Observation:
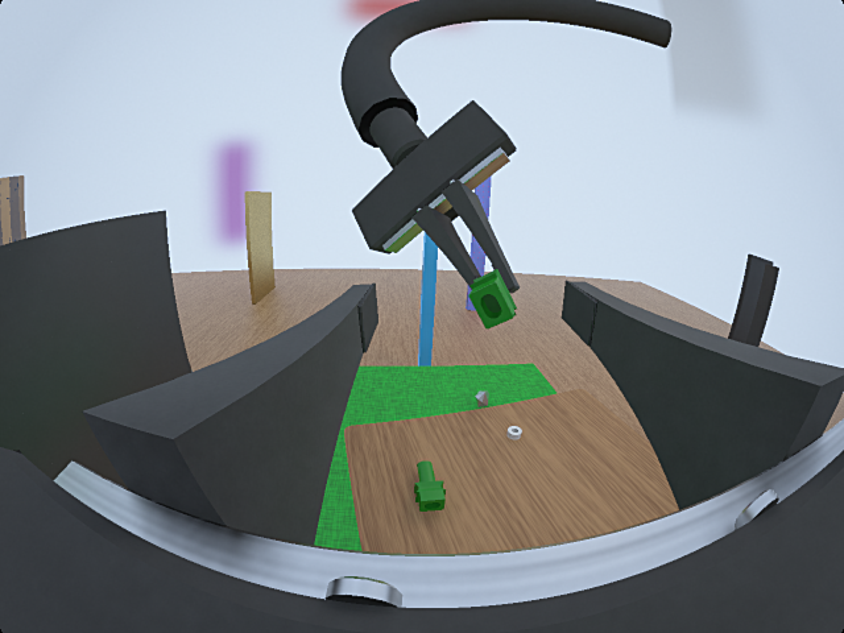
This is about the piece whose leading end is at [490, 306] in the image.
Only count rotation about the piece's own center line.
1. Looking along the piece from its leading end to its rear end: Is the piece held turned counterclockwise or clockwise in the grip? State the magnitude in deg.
Clockwise, 9.0°

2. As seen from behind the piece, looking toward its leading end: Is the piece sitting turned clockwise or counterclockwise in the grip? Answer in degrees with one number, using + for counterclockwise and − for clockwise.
+9.0

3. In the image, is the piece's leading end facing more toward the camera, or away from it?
Toward
